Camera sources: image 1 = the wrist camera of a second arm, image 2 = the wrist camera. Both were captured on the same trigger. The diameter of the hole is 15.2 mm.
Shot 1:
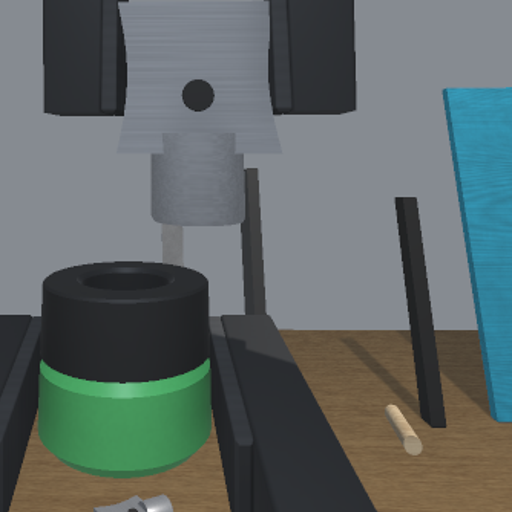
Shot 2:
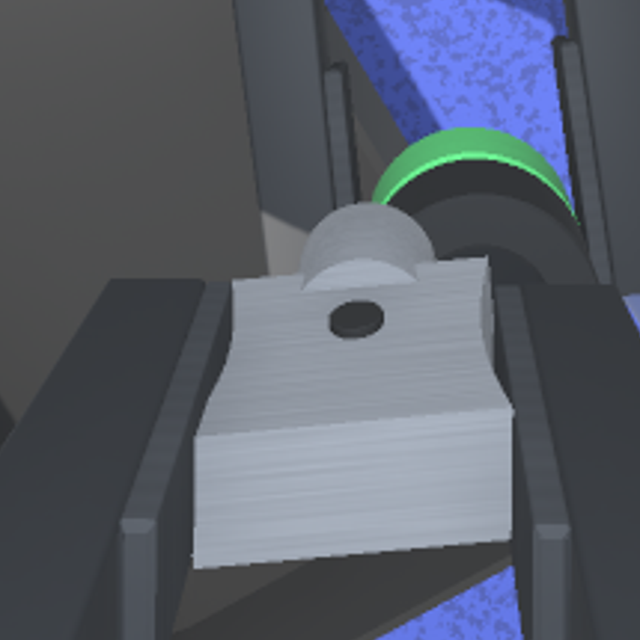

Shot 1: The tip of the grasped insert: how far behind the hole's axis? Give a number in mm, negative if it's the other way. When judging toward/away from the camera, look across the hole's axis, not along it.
-12.2
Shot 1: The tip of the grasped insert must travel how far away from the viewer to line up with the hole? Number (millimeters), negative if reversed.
12.2
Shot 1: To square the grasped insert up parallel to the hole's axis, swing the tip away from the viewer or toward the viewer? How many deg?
0 degrees
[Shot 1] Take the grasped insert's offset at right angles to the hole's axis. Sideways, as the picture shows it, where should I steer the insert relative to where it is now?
Further left
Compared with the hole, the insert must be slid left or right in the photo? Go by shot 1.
Left
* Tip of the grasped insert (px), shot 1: (198, 220)
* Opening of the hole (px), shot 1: (126, 277)
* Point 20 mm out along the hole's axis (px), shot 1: (126, 158)
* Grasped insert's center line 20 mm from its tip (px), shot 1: (195, 89)
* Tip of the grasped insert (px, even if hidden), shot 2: (368, 267)
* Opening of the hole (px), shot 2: (482, 317)
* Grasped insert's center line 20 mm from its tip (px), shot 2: (360, 381)
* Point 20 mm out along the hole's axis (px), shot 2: (497, 427)
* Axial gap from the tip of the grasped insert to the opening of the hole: 11.1 mm
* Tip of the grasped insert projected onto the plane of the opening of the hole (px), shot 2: (371, 220)
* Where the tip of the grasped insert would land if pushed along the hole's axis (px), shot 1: (199, 297)
